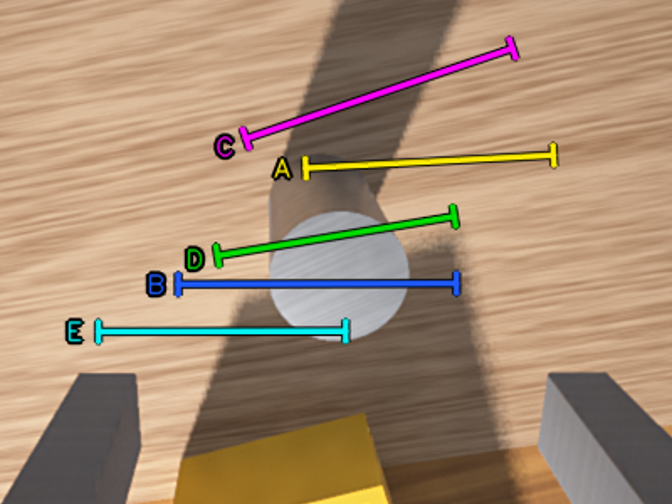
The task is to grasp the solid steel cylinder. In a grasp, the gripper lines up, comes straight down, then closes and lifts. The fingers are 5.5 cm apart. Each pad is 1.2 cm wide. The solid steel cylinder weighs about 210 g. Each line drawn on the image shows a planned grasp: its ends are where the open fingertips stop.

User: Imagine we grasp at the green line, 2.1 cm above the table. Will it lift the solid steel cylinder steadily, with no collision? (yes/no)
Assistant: yes
